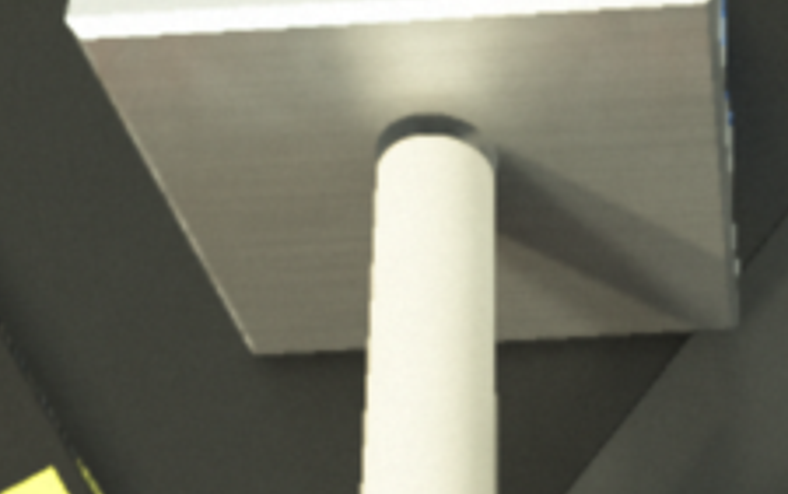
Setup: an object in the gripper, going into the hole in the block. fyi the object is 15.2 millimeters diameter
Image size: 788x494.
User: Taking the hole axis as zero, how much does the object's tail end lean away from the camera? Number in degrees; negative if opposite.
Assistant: -3
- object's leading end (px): (436, 179)
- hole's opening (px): (437, 156)
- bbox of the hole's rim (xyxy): [376, 113, 497, 197]
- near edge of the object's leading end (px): (439, 136)
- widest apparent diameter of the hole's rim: 122 px
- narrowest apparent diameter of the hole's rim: 82 px
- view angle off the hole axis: 48 degrees
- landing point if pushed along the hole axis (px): (437, 158)
